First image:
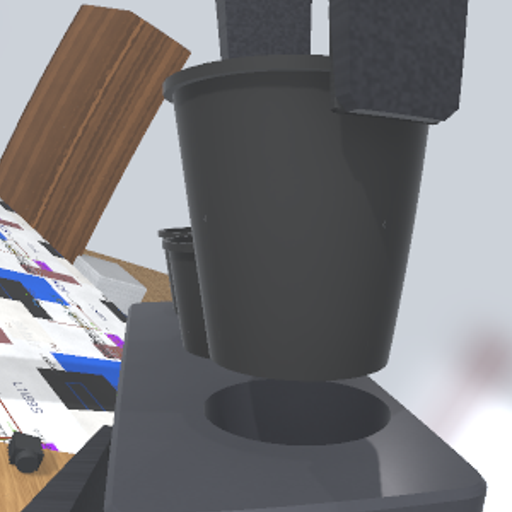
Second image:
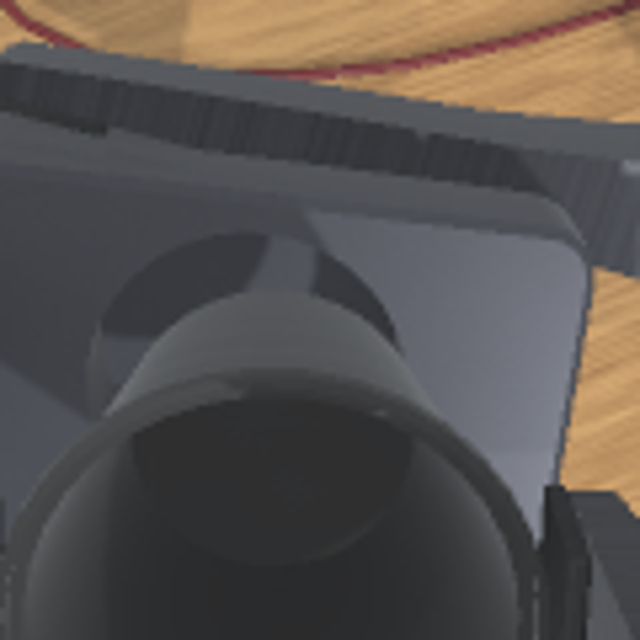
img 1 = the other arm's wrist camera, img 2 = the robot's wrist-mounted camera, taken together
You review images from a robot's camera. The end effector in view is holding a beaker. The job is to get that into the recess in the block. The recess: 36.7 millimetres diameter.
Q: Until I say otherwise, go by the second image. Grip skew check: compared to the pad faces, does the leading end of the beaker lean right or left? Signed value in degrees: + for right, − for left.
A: 0
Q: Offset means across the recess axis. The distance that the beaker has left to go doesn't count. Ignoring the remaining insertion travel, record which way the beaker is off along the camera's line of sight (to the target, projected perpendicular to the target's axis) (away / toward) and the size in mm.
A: Away, 1.2 mm
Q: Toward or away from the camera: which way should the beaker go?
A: Toward the camera
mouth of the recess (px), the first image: (297, 406)
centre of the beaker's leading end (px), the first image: (298, 353)
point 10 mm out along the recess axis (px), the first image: (299, 357)
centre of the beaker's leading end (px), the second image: (272, 434)
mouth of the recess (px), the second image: (246, 387)
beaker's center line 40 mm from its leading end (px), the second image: (271, 598)
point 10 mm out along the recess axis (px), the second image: (244, 418)
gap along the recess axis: 11.6 mm
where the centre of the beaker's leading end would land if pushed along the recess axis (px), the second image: (272, 397)
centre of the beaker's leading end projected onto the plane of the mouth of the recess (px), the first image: (296, 412)
